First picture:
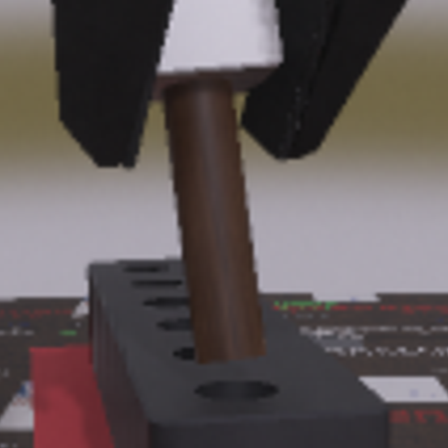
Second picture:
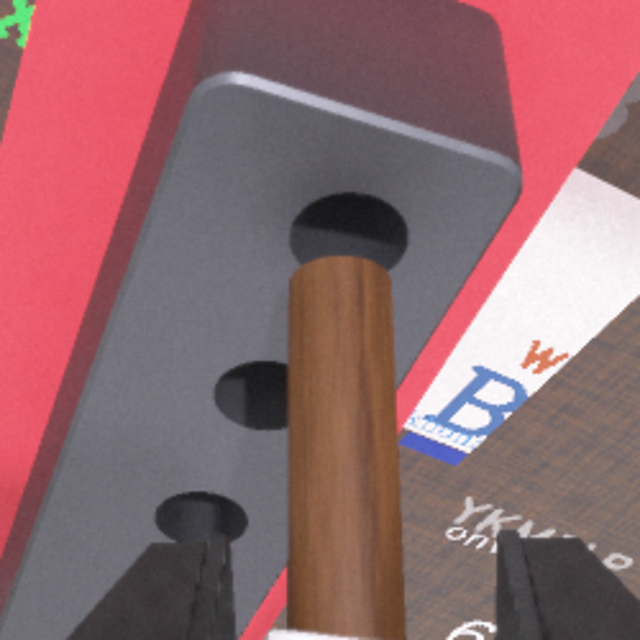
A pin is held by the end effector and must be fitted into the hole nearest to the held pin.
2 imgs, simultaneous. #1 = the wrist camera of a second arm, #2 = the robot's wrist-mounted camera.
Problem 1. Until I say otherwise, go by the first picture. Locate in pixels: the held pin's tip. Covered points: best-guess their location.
[231, 359]

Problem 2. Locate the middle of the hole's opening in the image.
[236, 389]

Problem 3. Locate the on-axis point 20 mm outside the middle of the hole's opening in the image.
[235, 246]

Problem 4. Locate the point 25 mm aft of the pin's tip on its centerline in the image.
[208, 182]

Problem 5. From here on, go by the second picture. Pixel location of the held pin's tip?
[340, 285]

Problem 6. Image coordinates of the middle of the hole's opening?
[348, 239]

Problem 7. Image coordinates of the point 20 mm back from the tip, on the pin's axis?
[343, 472]

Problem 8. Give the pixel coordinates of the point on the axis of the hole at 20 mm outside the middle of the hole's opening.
[350, 393]

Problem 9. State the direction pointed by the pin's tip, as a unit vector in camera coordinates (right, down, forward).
[0.00, -0.87, 0.49]

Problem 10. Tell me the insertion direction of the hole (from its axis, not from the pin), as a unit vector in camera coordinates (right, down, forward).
[0.02, -0.75, 0.66]

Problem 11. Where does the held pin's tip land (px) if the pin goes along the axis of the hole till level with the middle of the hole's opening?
[340, 258]

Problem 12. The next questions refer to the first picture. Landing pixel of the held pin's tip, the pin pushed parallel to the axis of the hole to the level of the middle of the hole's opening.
[232, 385]

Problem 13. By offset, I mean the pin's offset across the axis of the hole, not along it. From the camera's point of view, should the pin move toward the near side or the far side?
Toward the near side.

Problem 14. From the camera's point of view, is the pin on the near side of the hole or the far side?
The far side.

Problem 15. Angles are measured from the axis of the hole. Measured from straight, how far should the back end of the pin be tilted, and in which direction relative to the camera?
10°, toward the camera

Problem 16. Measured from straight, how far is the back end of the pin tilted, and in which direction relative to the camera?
10°, away from the camera

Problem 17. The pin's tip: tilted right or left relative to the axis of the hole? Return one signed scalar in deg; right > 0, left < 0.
+7

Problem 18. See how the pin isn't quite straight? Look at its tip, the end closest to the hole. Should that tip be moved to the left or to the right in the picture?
Left

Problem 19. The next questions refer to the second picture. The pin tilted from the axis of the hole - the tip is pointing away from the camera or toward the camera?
Toward

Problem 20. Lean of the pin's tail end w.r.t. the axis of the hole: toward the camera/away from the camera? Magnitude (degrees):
12° away

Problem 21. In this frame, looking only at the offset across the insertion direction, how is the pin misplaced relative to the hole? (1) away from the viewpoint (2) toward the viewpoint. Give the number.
1
